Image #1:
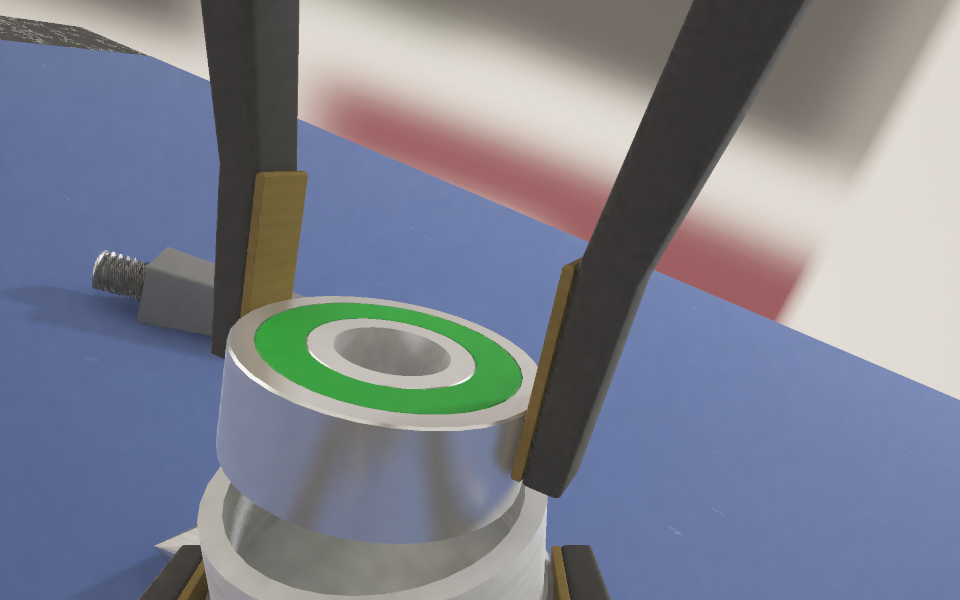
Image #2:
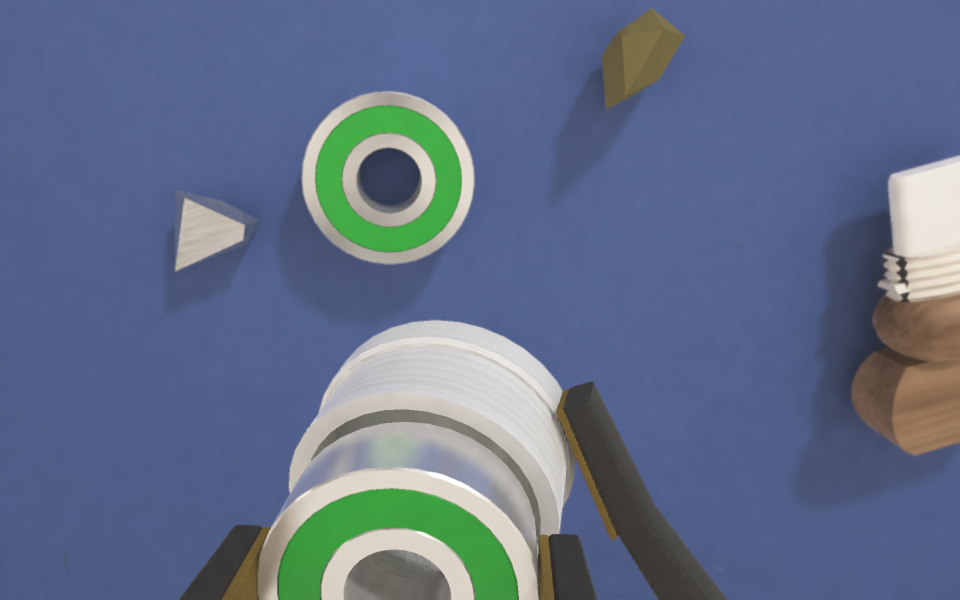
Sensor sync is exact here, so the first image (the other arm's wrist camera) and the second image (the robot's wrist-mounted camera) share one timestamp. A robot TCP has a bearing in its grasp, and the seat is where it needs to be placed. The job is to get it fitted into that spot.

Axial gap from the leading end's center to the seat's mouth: 6.1 mm
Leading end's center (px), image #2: (410, 537)
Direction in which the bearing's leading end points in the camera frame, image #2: [0.04, -0.27, 0.96]
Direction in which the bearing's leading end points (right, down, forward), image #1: [-0.20, 0.94, 0.29]
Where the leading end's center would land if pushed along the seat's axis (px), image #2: (419, 512)
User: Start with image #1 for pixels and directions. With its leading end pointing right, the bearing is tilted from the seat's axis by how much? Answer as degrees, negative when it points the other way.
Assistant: -12
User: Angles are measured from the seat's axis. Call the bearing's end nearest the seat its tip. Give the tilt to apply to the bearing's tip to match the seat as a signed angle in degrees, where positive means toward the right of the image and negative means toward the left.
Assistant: +12°
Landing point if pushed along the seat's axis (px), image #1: (377, 483)
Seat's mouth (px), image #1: (377, 483)
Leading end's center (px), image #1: (375, 447)
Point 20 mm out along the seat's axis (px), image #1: (369, 356)
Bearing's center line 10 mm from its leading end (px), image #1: (386, 381)
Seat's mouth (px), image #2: (420, 512)
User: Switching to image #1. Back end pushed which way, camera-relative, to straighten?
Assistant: Toward the camera.
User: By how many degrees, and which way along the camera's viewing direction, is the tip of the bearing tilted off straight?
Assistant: 3° toward the camera
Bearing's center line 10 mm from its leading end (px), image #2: (401, 576)
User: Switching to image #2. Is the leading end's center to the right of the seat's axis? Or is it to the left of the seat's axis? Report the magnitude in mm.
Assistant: 0.0 mm
